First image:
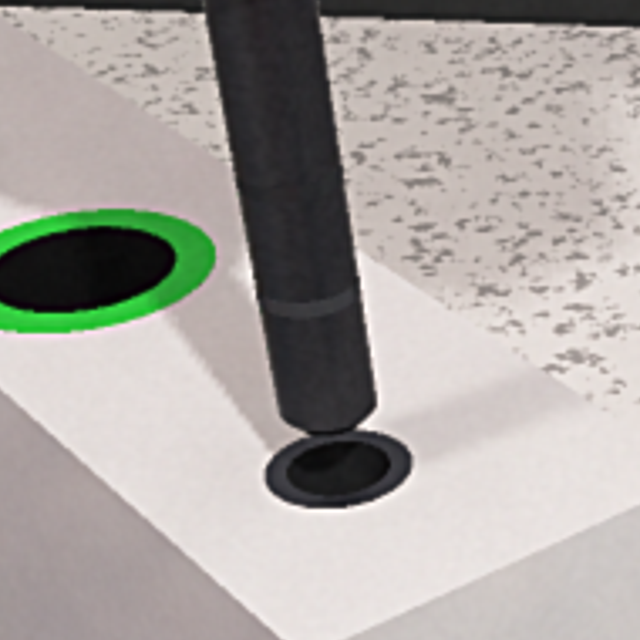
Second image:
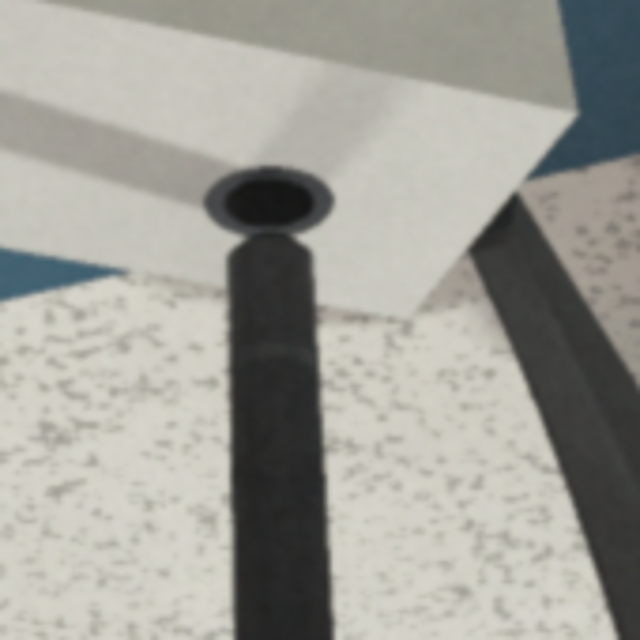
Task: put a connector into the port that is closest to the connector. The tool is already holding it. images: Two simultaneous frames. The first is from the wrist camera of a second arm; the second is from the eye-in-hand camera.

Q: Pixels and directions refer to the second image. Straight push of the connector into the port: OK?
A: Yes. It's lined up and straight, so guide it straight in.
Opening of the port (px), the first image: (338, 468)
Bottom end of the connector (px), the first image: (330, 418)
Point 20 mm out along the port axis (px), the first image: (291, 185)
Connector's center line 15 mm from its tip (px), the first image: (294, 203)
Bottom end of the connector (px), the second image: (269, 248)
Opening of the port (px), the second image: (269, 202)
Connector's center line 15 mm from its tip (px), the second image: (277, 450)
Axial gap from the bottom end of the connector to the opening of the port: 4 mm
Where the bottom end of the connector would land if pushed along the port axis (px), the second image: (268, 202)
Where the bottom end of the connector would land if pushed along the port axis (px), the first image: (338, 467)
